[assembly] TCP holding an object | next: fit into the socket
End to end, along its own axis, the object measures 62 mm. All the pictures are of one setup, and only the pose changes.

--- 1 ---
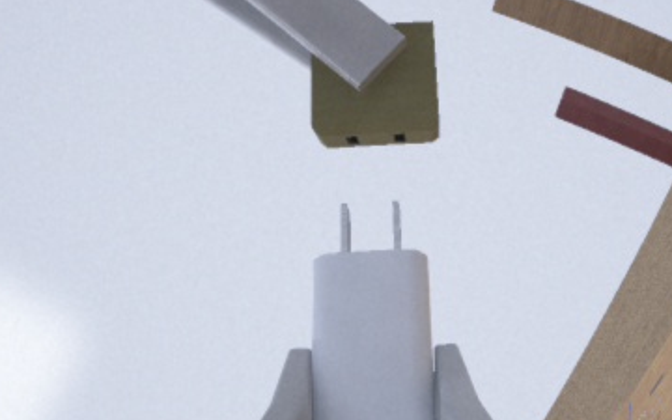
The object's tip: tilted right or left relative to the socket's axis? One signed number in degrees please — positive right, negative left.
1
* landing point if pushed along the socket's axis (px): (368, 129)

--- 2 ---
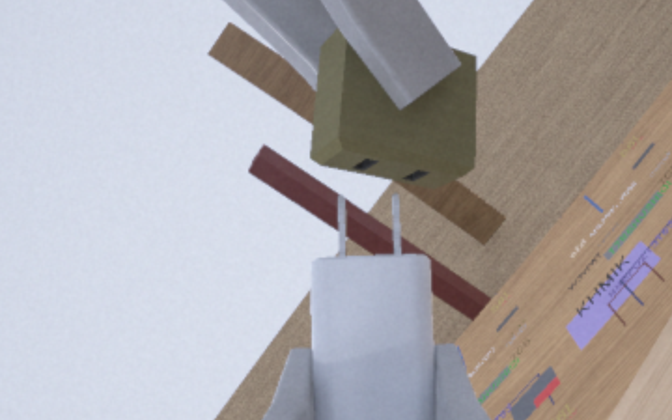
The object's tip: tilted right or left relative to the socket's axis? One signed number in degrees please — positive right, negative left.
-5
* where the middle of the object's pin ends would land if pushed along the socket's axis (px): (369, 184)

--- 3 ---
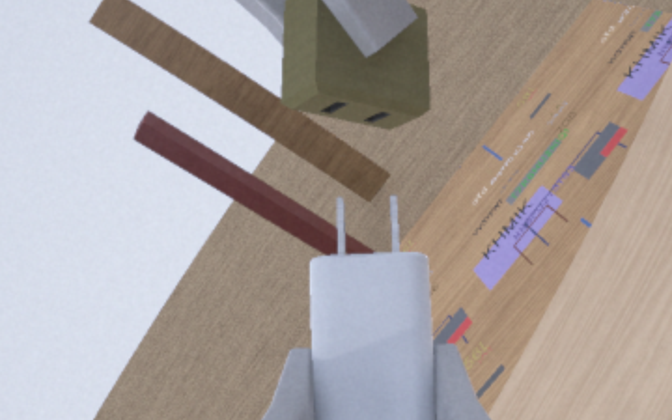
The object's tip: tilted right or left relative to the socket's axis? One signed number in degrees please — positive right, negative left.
-2
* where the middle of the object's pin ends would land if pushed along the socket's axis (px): (366, 116)

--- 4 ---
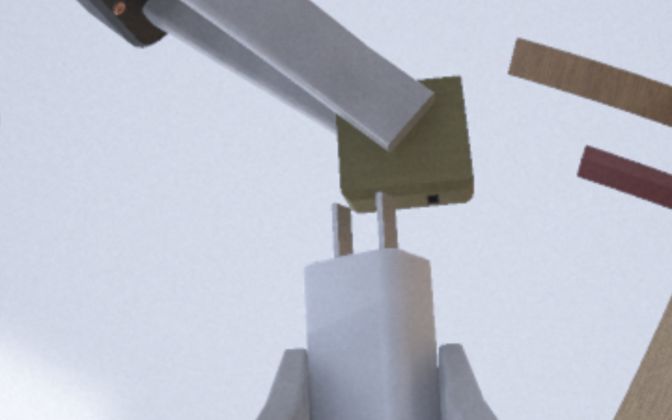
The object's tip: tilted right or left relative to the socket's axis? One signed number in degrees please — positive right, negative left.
1
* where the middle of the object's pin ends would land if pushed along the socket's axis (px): (362, 192)

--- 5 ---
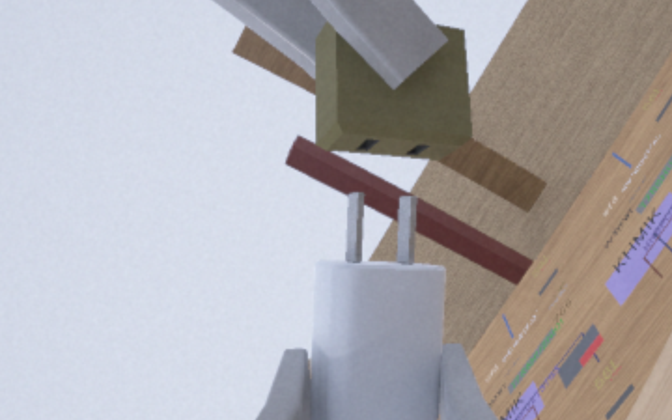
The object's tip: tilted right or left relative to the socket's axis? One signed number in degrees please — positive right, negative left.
4
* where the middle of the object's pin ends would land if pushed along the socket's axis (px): (381, 143)
